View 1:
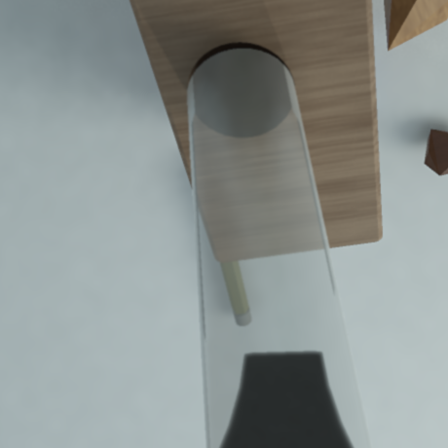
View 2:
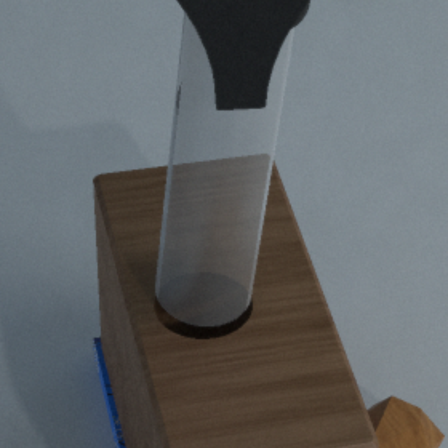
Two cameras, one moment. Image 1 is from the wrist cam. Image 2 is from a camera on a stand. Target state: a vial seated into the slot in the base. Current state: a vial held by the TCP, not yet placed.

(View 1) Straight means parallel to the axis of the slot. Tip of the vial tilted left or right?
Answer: Left

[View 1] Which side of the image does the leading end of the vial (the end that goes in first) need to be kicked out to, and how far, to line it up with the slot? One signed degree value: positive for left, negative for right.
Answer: -5°

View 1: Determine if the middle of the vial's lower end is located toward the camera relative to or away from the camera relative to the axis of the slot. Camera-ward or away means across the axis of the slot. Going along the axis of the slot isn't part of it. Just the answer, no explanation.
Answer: Toward

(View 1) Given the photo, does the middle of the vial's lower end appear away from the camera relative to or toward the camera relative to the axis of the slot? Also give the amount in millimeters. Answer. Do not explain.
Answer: Toward, 2 mm

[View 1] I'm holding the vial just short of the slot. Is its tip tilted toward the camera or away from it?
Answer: Toward the camera.
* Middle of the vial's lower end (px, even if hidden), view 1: (241, 93)
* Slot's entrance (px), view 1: (241, 92)
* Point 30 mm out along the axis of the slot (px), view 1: (241, 165)
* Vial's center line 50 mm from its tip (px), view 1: (262, 249)
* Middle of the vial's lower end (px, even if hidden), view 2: (203, 292)
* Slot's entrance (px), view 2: (203, 304)
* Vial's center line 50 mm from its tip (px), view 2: (220, 164)
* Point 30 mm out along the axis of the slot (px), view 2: (203, 222)
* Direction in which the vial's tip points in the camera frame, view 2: [-0.15, 0.66, 0.74]
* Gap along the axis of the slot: 3 mm
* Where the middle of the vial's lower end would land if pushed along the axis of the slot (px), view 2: (203, 300)
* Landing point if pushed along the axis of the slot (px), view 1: (241, 86)
